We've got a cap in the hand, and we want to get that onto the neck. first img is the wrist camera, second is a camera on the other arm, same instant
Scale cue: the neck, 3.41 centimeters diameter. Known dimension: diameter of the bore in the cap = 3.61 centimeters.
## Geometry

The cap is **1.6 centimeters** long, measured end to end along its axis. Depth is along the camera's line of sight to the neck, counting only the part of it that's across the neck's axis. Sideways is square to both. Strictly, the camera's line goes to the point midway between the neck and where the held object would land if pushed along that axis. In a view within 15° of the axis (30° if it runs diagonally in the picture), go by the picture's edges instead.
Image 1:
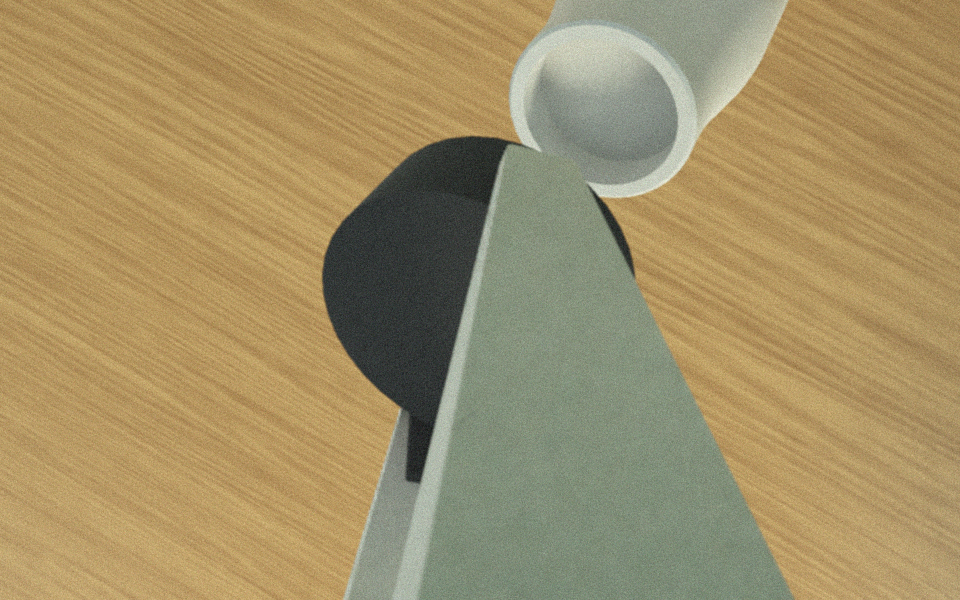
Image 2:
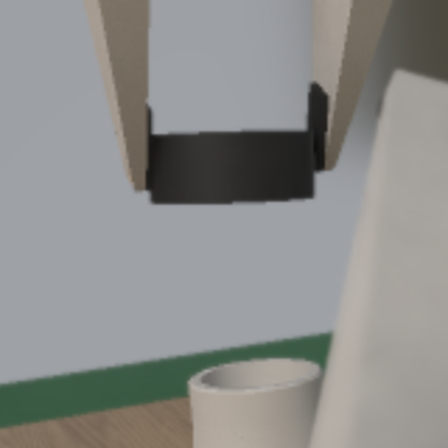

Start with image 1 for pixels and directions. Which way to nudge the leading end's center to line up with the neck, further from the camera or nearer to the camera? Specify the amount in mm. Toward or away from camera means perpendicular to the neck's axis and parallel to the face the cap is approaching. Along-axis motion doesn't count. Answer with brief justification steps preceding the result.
Image 1: leading end at x=499, y=263, neck at x=598, y=115
Image 2: leading end at x=232, y=200, neck at x=255, y=373
Let g be the gap along the axis, d the offset away from image 1's camera, and s the offset to the right in image 1
s ≈ 0.0 mm
In image 1 it looks 24.7 mm out along the axis: 0.55 g + 0.84 d = 24.7
In image 2 it looks 42.2 mm out along the axis: 0.97 g - 0.04 d - 0.22 s = 42.2
Solving: g = 43.5 mm, d = 0.9 mm
Answer: 0.9 mm nearer
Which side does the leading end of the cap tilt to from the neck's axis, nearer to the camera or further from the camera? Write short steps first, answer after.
If it were straight, the cap would be seen about 44° from end-on
It's seen about 40° from end-on
Its tail end leans 44 - 40 = 4° nearer to the camera, so its leading end points further from the camera
Answer: further
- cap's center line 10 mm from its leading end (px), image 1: x=472, y=302
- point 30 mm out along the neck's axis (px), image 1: x=536, y=208
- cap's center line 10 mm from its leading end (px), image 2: x=231, y=157
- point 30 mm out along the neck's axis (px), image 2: x=243, y=254
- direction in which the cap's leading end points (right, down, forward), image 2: [0.03, 0.97, 0.23]
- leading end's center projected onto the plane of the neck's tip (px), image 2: x=250, y=374
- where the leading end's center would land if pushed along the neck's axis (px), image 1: x=595, y=120
